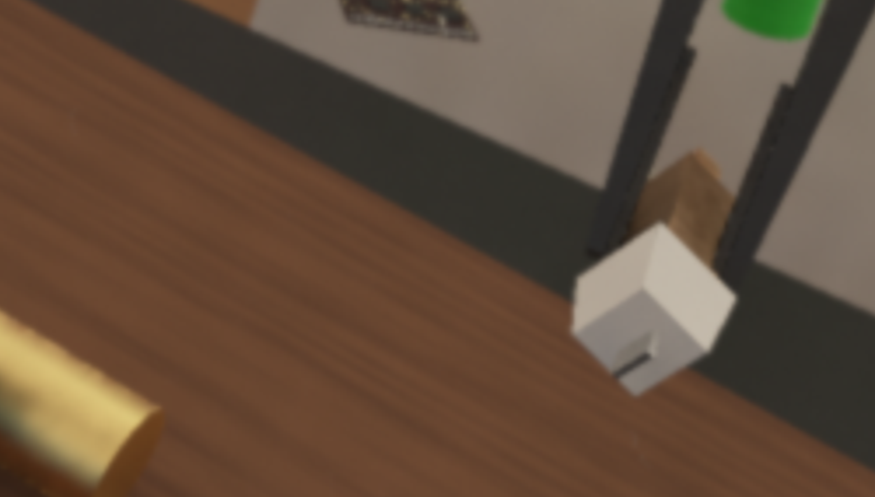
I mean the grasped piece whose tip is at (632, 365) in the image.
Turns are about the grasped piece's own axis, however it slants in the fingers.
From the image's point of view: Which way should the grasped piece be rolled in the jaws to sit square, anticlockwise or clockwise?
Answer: anticlockwise

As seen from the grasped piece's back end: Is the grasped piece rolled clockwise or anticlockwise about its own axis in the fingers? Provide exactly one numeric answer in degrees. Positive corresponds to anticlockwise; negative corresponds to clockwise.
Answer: 28.8

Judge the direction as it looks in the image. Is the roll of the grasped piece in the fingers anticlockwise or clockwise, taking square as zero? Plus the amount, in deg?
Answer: 28.8 deg clockwise

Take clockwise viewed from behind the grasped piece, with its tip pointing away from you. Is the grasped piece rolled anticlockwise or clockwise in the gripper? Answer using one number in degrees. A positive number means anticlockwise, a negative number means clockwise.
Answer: 28.8
